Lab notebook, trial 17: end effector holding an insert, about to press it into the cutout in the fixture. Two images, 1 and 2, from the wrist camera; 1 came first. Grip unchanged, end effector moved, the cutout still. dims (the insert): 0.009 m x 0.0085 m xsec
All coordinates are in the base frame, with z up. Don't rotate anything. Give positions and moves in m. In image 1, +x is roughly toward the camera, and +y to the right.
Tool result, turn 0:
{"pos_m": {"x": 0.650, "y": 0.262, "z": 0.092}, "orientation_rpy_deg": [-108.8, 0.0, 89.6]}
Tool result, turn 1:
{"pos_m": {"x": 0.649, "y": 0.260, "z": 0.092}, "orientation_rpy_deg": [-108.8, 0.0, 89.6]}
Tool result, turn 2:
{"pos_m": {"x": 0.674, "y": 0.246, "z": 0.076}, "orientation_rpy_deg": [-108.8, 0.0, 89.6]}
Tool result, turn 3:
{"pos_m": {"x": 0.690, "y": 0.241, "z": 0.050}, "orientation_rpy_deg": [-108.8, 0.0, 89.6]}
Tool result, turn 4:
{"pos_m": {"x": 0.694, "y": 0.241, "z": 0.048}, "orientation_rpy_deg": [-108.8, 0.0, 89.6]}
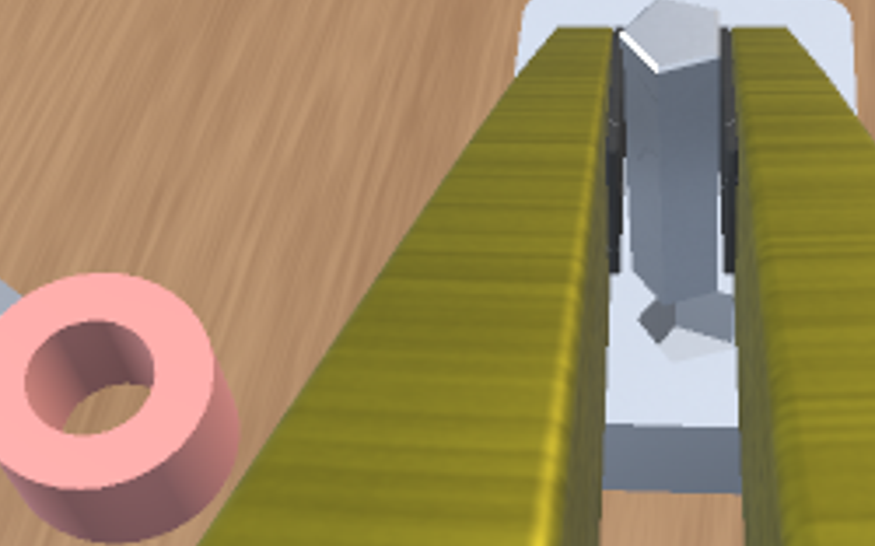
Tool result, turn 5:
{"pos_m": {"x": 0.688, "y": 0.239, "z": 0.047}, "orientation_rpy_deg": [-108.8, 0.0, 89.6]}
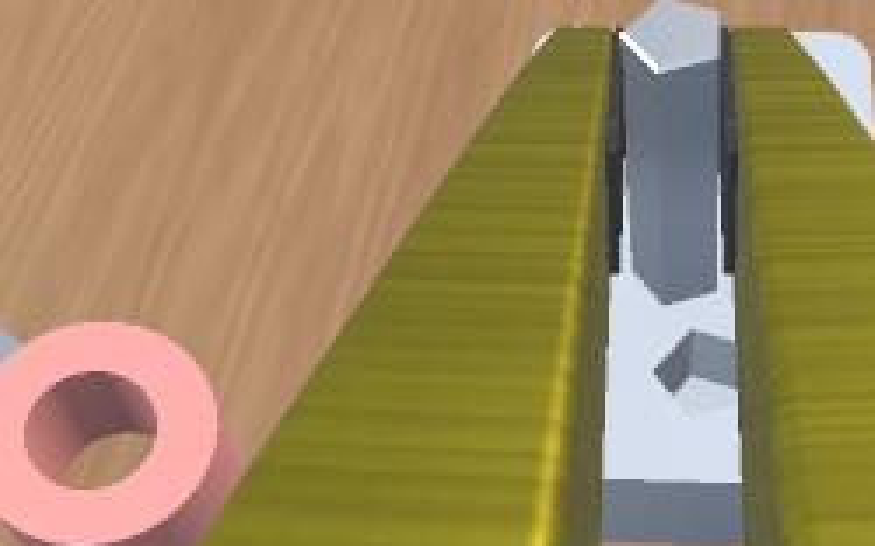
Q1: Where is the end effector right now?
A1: {"x": 0.688, "y": 0.239, "z": 0.047}

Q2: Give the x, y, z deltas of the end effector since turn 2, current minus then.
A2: {"x": 0.014, "y": -0.007, "z": -0.029}
